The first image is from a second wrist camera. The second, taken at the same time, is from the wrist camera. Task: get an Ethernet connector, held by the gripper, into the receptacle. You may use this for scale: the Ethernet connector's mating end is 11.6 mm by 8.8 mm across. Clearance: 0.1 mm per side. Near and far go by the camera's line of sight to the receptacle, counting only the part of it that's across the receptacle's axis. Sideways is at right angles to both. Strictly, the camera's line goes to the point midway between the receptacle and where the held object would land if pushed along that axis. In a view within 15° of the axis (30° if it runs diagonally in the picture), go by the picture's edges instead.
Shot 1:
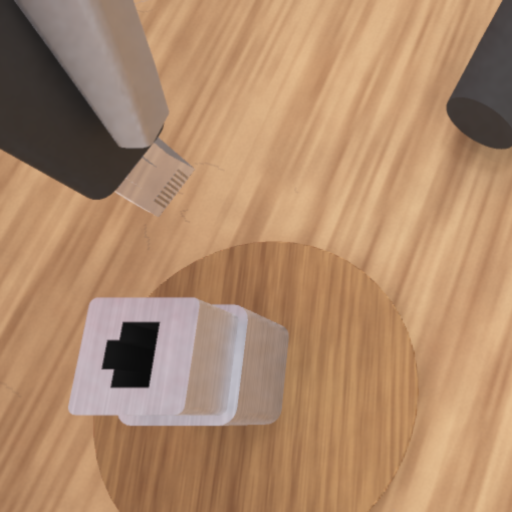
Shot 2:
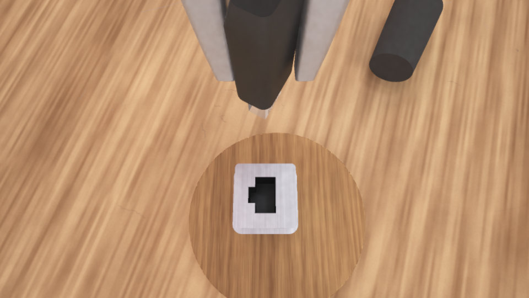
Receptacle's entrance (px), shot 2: (265,194)
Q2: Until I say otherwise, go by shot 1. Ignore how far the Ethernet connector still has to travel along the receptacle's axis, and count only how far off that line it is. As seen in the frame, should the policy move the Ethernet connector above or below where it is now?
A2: Below
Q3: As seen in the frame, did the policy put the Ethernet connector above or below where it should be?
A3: Above
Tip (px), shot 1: (164,186)
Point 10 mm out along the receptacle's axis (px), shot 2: (265,190)
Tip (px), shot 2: (265,102)
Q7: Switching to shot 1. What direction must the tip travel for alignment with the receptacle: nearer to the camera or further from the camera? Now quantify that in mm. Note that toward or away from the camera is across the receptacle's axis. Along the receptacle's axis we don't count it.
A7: 13.3 mm nearer
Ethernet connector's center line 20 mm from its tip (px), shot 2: (264,73)
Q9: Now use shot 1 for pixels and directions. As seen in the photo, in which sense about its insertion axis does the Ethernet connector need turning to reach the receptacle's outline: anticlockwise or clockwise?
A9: anticlockwise
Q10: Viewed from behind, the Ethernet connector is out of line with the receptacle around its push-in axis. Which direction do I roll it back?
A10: Counterclockwise
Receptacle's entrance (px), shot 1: (135,354)
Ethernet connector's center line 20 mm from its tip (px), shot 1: (91,133)
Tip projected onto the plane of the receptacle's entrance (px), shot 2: (265,102)
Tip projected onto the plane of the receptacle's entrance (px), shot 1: (164,186)
